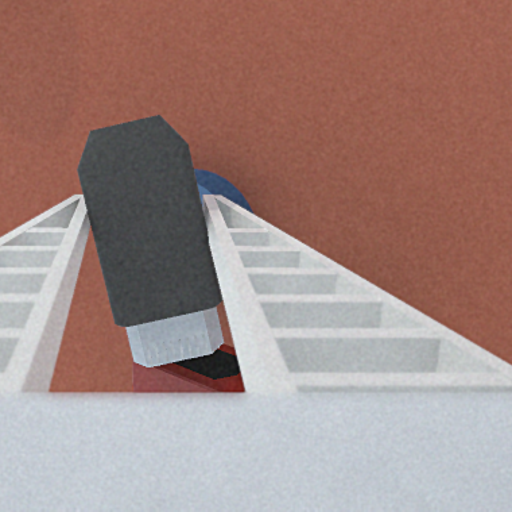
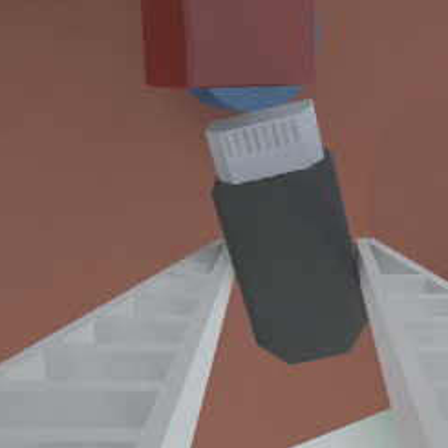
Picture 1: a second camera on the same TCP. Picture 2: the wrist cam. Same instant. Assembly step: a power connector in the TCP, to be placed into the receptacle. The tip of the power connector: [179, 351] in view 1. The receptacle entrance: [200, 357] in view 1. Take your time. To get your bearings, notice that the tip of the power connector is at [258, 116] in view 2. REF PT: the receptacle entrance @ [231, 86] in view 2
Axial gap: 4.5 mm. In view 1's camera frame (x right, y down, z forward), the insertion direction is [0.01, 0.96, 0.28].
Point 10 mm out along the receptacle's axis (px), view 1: [201, 311]
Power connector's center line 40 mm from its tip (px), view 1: [130, 141]
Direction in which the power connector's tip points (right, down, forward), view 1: [0.22, 0.97, 0.12]
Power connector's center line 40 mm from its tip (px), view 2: [314, 331]
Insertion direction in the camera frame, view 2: [-0.01, -0.97, -0.25]
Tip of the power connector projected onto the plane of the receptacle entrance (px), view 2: [258, 86]
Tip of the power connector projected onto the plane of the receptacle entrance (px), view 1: [178, 372]
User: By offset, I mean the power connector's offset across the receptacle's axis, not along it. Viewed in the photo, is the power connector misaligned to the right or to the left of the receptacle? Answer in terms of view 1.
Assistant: Left
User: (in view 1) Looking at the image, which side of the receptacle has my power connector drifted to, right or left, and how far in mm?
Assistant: Left, 4.1 mm
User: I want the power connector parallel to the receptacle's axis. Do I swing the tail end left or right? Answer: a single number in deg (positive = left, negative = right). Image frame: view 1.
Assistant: -13.2
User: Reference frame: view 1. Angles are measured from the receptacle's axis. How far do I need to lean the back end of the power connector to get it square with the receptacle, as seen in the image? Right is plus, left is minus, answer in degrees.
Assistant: 13.2°
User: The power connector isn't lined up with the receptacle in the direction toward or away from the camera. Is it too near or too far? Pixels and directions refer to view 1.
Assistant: Too near
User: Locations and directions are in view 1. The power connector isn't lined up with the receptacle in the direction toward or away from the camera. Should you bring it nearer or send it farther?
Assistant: Farther
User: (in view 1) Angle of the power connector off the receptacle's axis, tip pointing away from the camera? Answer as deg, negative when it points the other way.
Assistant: -8.5
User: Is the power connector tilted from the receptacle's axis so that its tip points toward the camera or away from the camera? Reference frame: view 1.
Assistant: Toward
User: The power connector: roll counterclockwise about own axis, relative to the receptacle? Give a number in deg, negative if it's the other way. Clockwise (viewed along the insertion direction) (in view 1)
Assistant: +37.7
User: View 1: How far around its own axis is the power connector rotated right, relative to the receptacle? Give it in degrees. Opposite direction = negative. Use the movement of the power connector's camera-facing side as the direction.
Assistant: +37.7
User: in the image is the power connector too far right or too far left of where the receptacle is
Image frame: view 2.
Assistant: too far right
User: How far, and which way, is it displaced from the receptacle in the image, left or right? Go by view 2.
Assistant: 4.1 mm right
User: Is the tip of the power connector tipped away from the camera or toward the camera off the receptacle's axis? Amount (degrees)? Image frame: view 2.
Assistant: Toward, 8.5°
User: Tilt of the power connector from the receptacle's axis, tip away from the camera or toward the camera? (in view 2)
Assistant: Toward
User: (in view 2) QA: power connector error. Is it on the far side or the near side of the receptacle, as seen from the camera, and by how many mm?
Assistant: Near side, 5.3 mm
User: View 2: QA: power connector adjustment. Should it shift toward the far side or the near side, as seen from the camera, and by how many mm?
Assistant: Far side, 5.3 mm
